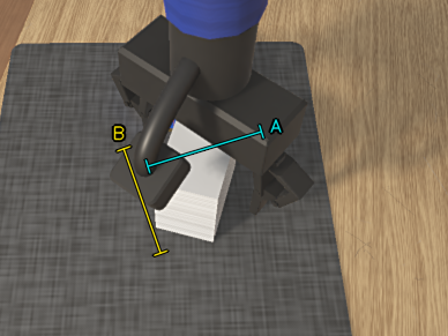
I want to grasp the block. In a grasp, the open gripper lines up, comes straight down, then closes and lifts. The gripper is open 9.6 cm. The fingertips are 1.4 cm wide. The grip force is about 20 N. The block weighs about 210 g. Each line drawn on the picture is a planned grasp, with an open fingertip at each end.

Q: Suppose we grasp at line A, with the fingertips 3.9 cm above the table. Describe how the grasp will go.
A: It's held firmly, and lifts cleanly.
